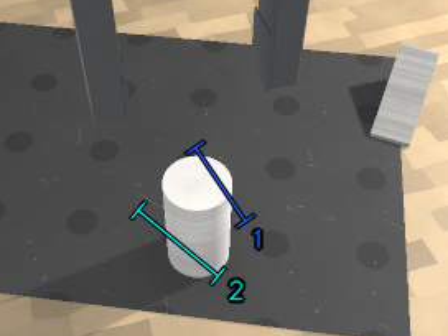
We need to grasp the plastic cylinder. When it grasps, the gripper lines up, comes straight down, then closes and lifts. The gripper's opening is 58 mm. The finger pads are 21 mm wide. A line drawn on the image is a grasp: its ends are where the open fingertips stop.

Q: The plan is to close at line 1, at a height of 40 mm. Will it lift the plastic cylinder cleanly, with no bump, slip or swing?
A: No.
